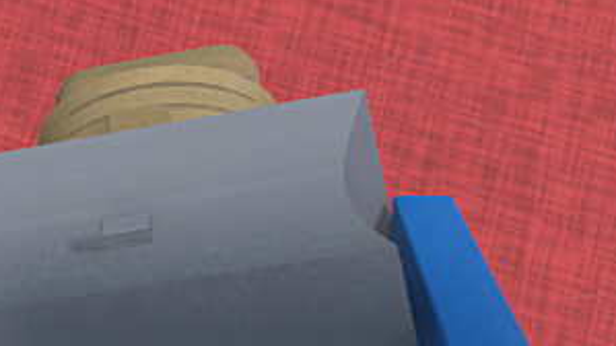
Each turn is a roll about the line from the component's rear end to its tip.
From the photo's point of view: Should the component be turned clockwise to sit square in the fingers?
yes
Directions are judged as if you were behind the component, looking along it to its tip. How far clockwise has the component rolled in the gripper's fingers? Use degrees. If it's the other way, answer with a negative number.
-14
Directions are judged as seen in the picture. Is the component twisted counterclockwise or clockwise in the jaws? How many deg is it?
counterclockwise, 14°
